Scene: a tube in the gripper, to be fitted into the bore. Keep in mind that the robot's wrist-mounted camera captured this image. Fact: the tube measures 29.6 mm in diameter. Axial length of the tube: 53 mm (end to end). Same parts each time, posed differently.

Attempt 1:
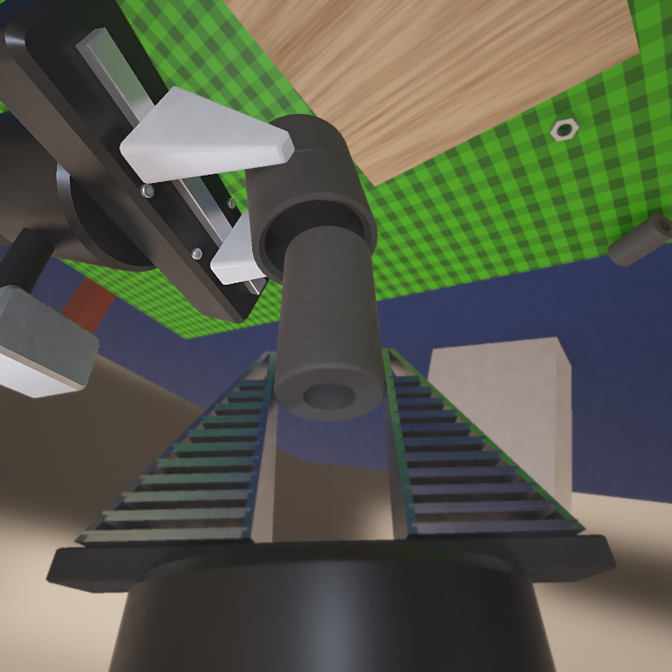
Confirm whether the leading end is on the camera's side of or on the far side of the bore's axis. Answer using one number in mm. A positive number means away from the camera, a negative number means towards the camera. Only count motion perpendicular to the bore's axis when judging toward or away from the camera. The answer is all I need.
5.3
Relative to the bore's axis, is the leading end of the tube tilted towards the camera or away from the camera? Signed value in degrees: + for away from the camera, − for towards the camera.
4
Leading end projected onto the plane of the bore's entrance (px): (327, 256)

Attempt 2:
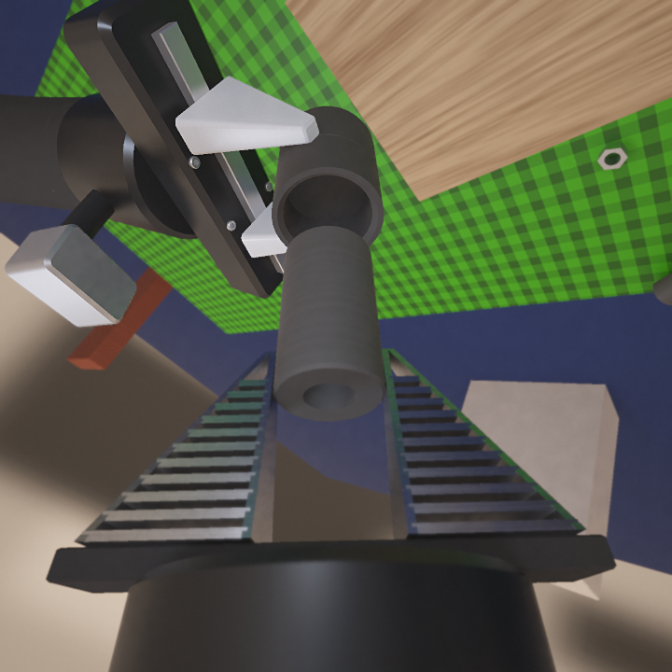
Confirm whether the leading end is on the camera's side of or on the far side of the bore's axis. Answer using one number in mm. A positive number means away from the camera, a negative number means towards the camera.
0.0
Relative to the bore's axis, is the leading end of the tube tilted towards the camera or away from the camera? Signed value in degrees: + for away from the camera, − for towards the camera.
0
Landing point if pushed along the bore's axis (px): (327, 219)

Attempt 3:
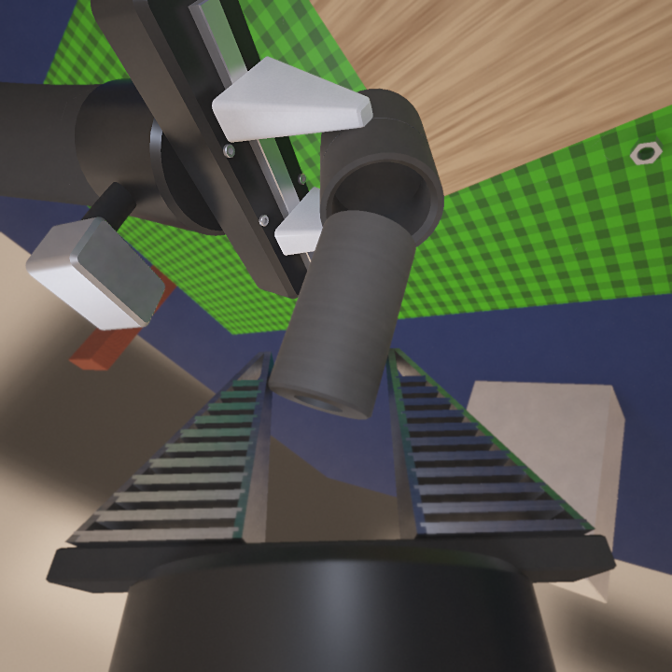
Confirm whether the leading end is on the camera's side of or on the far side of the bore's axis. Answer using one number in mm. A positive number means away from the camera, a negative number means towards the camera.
-3.0
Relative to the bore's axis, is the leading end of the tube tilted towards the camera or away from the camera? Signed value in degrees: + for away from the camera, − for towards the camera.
-17
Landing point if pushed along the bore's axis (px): (365, 207)
